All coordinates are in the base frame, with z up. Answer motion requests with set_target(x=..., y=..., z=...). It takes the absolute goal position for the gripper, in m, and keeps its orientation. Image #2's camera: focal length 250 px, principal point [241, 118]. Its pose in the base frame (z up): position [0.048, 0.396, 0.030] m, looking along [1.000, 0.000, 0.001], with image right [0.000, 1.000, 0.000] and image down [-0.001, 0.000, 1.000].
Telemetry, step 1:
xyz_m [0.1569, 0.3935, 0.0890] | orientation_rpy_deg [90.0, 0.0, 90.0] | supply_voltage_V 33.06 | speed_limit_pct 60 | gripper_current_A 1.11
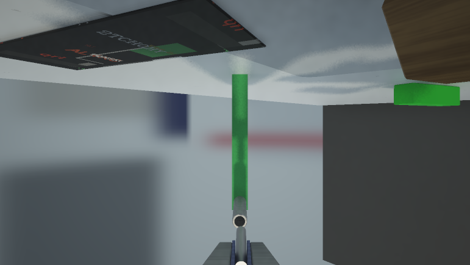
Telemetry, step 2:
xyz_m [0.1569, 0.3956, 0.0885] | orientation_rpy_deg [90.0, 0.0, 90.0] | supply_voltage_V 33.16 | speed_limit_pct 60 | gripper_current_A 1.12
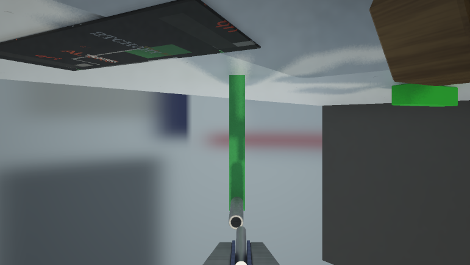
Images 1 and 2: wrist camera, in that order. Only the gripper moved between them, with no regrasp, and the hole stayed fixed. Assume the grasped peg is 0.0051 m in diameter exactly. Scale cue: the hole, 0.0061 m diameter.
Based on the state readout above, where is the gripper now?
[0.1569, 0.3956, 0.0885]
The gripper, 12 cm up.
set_target(x=0.1569, y=0.3956, z=0.2085)
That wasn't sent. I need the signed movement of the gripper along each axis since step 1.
[0.0000, 0.0021, -0.0005]
